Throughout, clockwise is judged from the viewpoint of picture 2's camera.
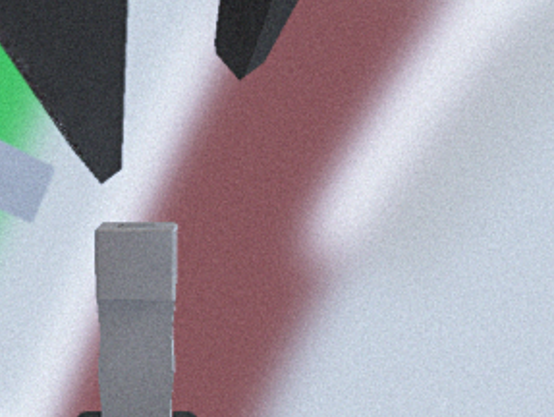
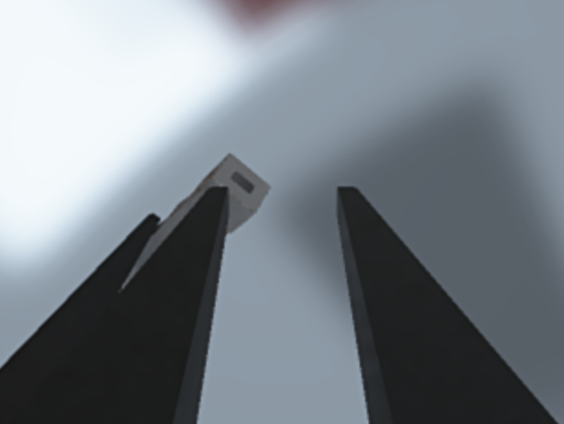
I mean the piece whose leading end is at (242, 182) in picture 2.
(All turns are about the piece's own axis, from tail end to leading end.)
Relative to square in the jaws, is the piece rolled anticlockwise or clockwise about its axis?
Clockwise
